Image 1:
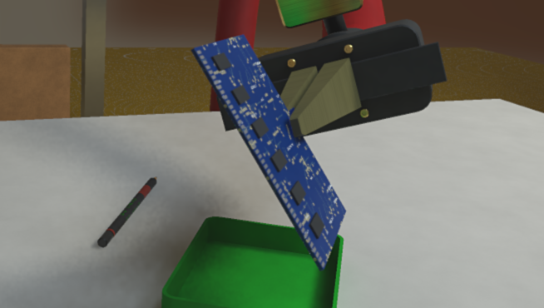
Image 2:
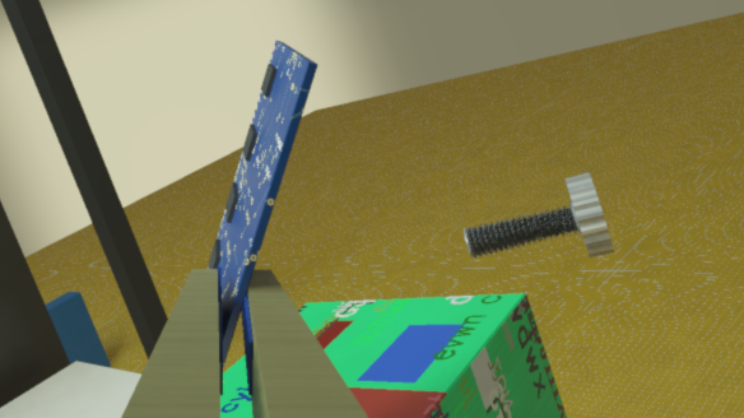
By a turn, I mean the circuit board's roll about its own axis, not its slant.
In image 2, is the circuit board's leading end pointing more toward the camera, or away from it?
away

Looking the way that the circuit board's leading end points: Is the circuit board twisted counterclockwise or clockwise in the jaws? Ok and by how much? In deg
16° clockwise

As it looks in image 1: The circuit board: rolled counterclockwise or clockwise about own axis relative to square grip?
counterclockwise
